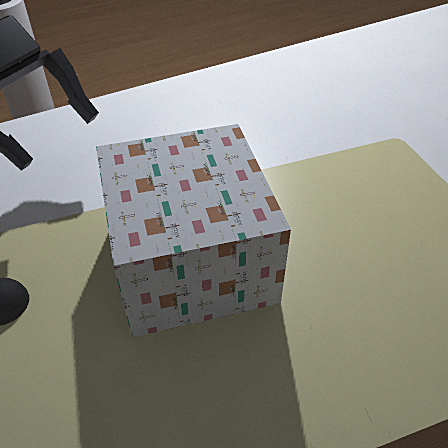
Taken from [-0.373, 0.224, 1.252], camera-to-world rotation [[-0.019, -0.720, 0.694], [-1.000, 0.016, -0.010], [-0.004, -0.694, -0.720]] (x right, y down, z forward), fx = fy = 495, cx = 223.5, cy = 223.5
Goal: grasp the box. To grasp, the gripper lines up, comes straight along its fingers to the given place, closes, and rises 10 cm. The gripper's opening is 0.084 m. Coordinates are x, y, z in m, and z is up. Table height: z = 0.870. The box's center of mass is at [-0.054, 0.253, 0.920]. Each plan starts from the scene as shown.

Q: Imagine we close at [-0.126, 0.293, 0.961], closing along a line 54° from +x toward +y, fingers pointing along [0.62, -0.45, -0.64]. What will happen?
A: It slips out as the fingers close.

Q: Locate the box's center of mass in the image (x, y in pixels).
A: [188, 224]

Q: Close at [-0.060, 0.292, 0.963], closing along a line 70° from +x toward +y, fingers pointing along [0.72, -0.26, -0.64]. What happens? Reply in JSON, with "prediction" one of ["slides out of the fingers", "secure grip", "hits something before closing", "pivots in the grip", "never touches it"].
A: {"prediction": "hits something before closing"}
